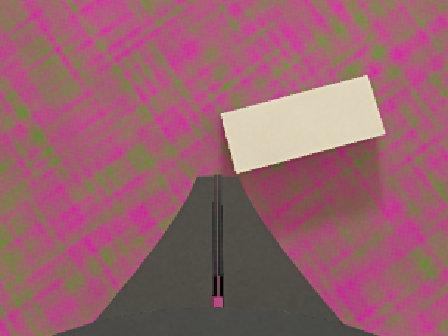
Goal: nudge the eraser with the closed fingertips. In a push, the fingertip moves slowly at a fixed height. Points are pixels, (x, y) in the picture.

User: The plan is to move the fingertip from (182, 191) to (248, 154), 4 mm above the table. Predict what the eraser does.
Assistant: It slides along with almost no turn.
